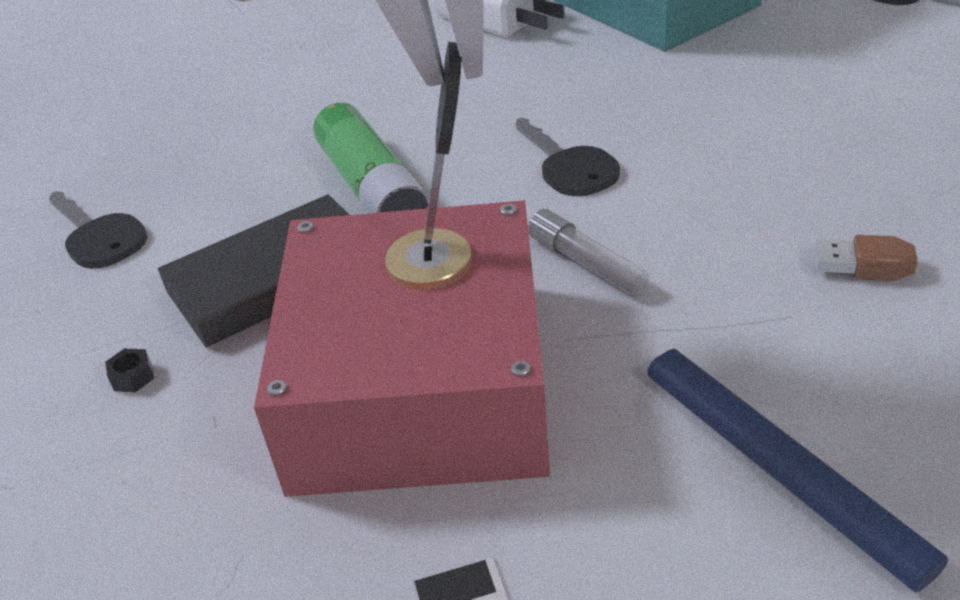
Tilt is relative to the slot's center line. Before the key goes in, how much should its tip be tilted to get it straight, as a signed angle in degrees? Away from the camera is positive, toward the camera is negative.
+3.5°

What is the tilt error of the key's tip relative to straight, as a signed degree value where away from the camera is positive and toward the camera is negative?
-3.5°

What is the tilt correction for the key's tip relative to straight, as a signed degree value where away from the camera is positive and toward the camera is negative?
+3.5°

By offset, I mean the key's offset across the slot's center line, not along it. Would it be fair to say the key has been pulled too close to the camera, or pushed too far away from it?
pushed

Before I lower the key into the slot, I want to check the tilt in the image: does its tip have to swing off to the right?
Yes

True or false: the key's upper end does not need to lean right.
true
